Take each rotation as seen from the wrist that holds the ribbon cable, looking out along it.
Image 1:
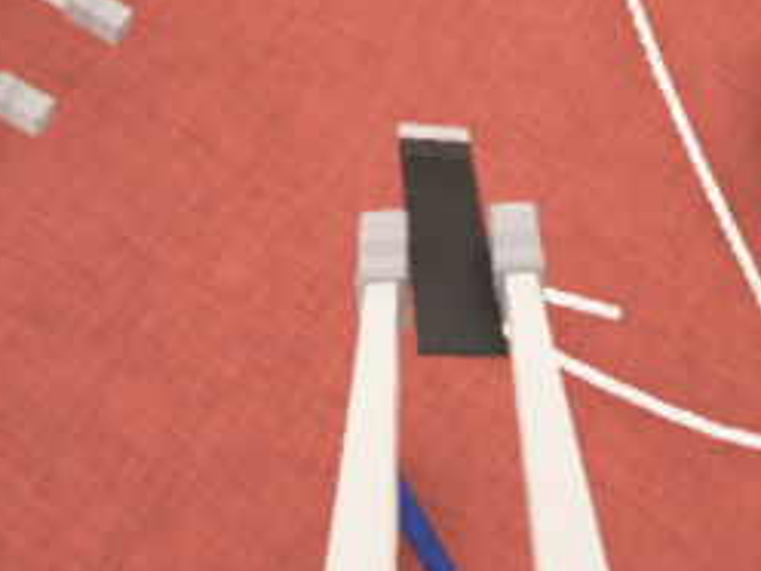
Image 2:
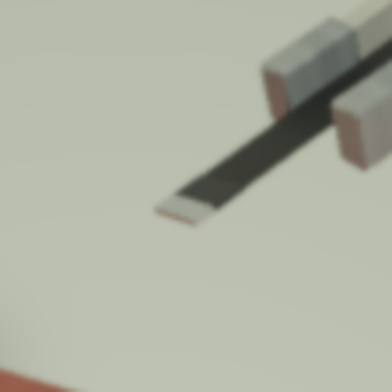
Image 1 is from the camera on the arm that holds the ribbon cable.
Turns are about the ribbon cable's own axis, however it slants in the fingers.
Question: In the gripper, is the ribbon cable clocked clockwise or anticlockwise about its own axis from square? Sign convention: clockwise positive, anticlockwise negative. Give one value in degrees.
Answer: 11.0
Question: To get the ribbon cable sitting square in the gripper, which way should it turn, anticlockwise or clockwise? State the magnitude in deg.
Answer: 11.0° anticlockwise
